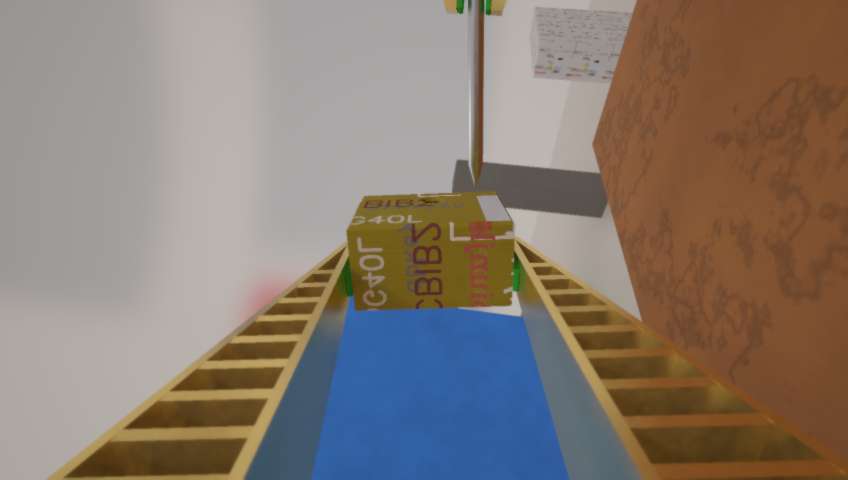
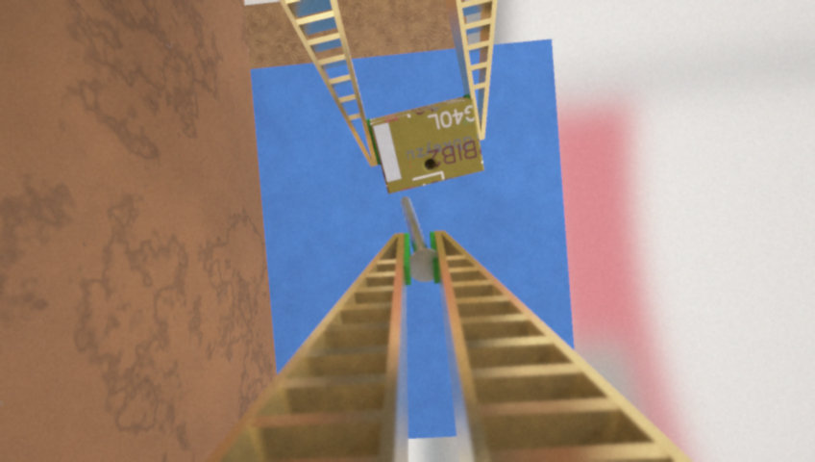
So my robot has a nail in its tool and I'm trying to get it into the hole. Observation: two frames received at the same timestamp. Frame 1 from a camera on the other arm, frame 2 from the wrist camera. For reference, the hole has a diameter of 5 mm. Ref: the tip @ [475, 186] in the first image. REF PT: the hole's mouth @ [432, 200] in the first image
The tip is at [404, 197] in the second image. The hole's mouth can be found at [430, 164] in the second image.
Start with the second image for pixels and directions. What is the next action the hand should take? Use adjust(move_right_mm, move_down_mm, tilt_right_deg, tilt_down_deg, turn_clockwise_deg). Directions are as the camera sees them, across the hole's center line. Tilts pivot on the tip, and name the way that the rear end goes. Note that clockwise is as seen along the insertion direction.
adjust(11.6, -14.0, 0, -1, 0)
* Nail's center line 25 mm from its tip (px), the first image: [475, 107]
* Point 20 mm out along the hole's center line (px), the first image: [430, 133]
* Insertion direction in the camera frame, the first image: [0.04, 0.93, 0.37]
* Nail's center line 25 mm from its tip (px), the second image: [409, 215]
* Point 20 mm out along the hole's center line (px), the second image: [437, 174]
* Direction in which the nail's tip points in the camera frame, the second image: [-0.09, -0.36, 0.93]
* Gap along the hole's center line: 1.1 mm
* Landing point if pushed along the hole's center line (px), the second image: [404, 196]
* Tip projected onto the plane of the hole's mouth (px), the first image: [475, 189]
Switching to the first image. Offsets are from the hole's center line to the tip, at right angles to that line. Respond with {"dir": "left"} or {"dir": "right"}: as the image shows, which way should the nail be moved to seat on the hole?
{"dir": "left"}
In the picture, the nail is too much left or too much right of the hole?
Too much right
